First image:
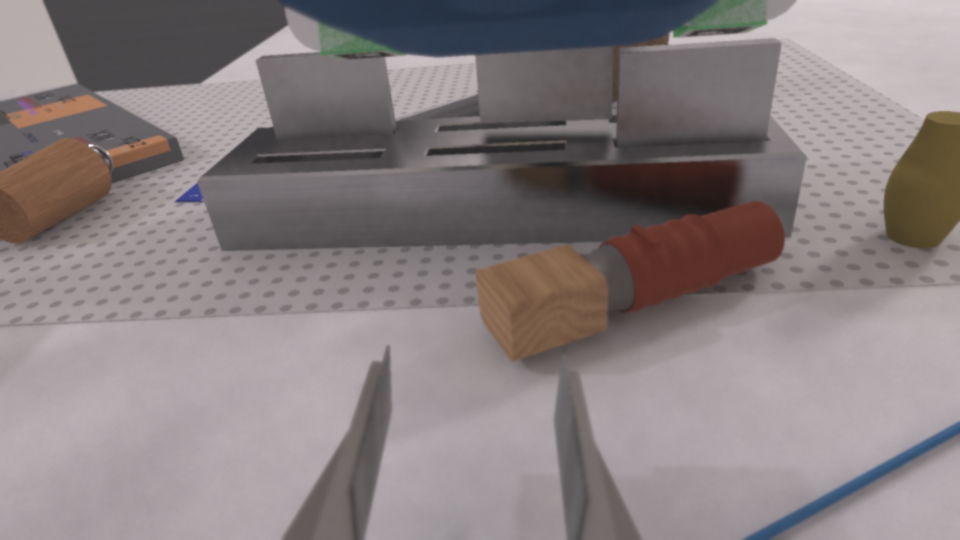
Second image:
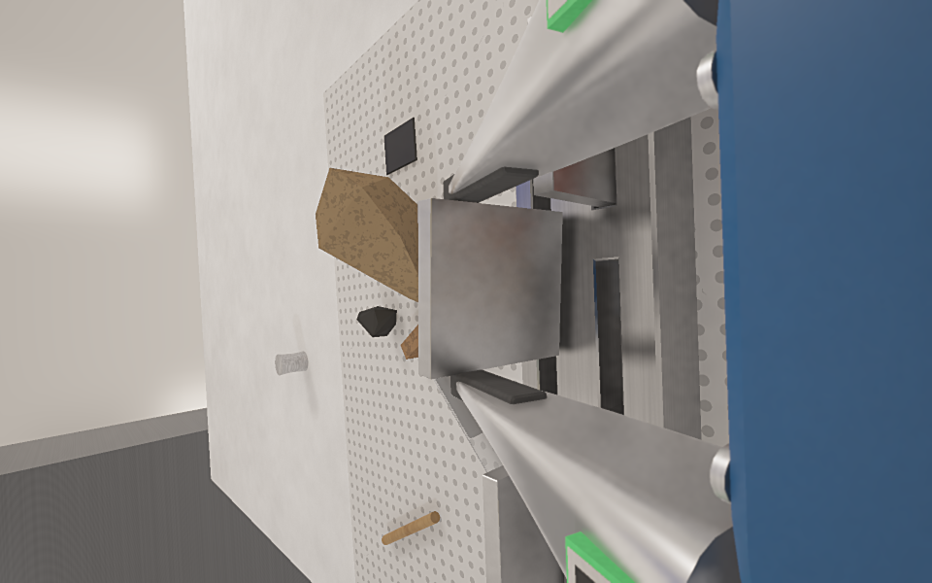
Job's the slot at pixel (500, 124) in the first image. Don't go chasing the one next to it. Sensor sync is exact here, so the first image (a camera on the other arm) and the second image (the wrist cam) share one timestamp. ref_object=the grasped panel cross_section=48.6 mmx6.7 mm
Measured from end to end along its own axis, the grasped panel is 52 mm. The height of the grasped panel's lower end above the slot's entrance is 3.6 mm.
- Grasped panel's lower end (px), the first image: (545, 119)
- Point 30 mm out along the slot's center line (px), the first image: (494, 45)
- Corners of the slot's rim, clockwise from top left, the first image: (439, 124), (564, 118), (564, 124), (436, 131)
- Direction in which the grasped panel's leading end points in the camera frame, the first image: [0.08, 0.90, 0.44]
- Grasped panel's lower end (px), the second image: (553, 284)
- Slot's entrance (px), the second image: (545, 333)
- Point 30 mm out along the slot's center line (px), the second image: (486, 342)
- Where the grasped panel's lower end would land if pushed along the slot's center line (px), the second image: (559, 283)
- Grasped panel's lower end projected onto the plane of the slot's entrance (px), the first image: (546, 128)
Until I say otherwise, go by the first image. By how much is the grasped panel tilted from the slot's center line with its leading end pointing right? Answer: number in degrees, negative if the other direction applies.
0
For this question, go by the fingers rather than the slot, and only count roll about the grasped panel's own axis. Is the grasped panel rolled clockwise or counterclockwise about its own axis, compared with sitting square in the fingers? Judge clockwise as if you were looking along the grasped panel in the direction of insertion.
Clockwise
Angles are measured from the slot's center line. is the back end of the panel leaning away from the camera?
yes
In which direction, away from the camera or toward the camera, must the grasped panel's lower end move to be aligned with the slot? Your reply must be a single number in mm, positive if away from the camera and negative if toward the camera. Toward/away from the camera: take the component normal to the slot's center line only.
8.2
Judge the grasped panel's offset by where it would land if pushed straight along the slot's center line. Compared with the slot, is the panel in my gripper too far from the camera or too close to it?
It's too close to the camera.
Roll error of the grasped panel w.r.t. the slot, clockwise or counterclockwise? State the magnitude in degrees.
Clockwise, 5 degrees
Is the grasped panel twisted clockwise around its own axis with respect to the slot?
Yes
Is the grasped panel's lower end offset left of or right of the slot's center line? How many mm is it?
Right, 17.3 mm
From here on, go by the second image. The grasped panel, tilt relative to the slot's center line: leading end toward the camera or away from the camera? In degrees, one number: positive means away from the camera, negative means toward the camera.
-6
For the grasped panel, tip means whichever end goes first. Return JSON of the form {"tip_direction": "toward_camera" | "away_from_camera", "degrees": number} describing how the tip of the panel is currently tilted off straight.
{"tip_direction": "toward_camera", "degrees": 6}
